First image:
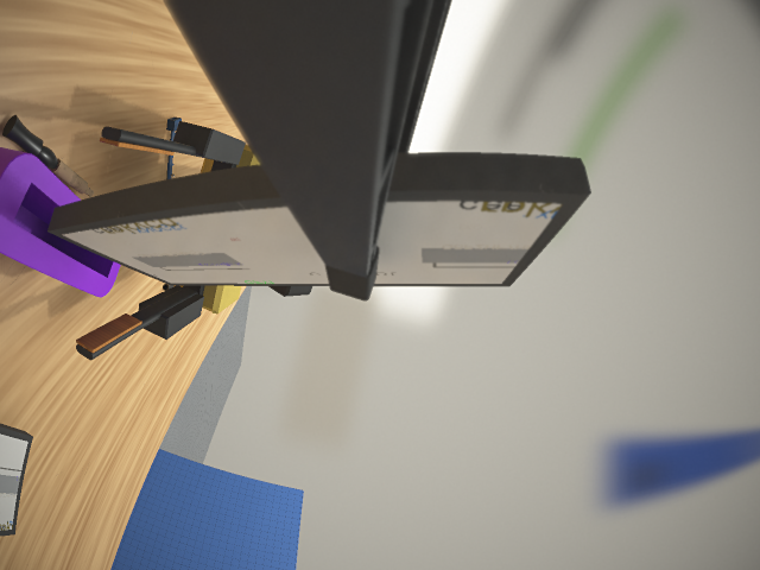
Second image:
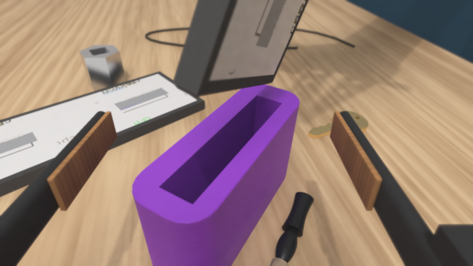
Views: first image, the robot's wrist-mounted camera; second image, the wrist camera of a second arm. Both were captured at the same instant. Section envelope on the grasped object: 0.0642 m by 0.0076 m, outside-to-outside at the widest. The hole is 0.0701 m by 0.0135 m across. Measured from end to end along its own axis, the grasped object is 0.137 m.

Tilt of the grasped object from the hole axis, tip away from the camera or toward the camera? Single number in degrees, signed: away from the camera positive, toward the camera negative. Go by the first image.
20
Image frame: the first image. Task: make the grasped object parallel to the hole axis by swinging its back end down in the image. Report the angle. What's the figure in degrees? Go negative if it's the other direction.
13
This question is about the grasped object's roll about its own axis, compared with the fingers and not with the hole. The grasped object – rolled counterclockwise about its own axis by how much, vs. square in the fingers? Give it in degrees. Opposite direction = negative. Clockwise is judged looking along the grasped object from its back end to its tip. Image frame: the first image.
11
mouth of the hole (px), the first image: [74, 239]
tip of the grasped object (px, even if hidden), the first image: [117, 253]
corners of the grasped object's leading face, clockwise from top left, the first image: [54, 213], [169, 269], [167, 281], [49, 229]
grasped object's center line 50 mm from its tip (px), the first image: [224, 246]
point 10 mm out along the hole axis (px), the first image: [91, 245]
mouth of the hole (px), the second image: [232, 137]
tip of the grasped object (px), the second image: [235, 85]
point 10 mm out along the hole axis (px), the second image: [232, 116]
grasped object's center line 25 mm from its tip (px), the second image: [263, 13]
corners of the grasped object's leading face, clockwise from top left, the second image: [177, 88], [258, 78], [268, 83], [194, 97]
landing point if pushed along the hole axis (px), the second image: [233, 137]
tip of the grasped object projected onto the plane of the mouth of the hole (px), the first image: [74, 238]
